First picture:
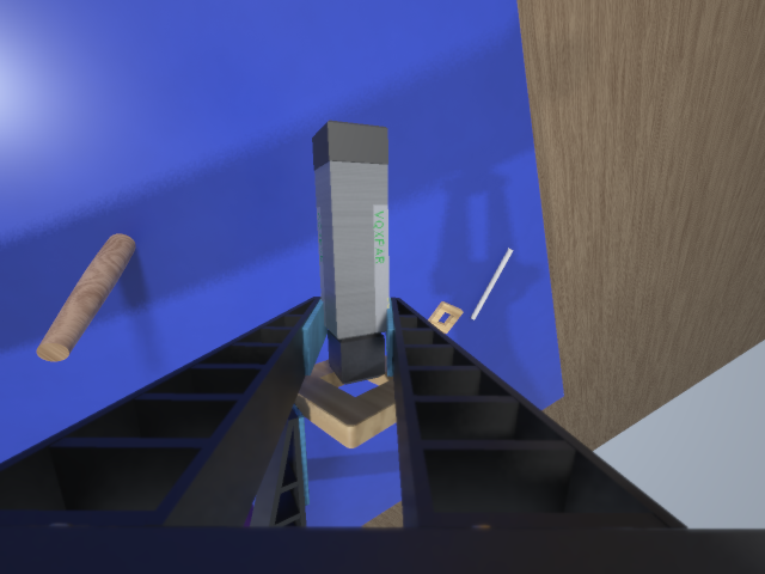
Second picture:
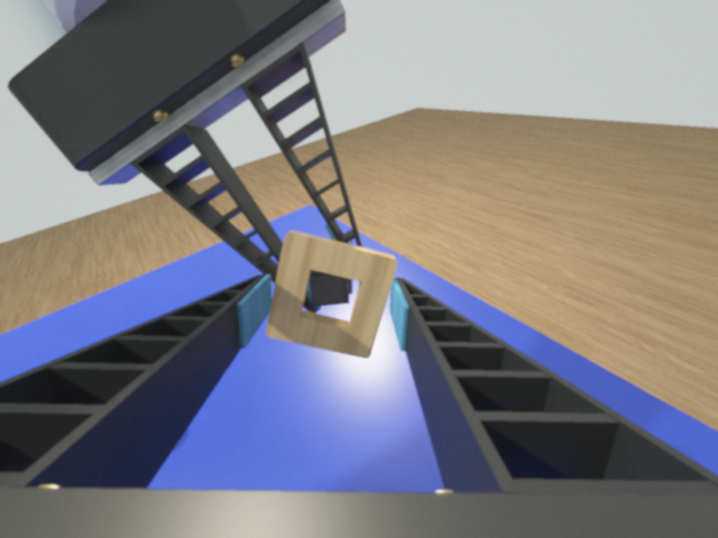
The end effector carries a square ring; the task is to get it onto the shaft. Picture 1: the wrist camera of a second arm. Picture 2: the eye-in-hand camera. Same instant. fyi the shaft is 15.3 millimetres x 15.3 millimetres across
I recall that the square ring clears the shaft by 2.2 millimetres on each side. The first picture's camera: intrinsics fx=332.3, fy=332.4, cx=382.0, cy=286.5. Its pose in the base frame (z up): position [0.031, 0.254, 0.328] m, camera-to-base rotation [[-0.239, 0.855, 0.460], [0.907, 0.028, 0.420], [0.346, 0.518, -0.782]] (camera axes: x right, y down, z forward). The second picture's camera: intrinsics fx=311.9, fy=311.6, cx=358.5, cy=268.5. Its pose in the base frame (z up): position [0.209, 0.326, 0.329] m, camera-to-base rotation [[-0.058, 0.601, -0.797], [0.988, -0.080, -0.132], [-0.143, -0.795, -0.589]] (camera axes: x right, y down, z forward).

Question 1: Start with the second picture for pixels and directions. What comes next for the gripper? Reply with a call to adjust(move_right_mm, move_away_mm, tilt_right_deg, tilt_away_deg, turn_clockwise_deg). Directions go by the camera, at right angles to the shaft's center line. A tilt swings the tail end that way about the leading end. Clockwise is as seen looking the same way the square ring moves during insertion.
adjust(-1.5, -0.8, 0, 0, -20)
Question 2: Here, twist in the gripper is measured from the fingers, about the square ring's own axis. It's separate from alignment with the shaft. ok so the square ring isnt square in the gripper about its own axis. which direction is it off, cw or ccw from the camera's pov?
cw
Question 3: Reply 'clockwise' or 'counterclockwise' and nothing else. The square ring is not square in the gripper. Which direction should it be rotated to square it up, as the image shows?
counterclockwise
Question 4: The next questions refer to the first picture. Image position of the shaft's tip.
(356, 373)
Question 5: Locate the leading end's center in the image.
(358, 377)
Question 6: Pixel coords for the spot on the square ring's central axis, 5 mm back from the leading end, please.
(358, 390)
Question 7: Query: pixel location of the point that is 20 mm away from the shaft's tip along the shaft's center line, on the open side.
(358, 425)
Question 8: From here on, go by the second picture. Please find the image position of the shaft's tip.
(328, 289)
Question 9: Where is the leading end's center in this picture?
(331, 293)
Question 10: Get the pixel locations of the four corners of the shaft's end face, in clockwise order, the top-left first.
(311, 276), (341, 273), (344, 301), (315, 304)
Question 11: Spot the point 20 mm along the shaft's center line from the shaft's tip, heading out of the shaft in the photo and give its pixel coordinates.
(323, 307)
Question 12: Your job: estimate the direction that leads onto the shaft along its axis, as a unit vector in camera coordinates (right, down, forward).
[-0.01, -0.25, 0.97]
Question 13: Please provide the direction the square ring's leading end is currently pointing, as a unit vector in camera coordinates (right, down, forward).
[-0.01, -0.25, 0.97]
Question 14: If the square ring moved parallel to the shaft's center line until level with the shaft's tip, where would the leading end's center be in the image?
(331, 291)
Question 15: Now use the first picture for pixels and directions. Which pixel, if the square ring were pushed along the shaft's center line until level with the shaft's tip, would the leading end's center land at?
(358, 371)
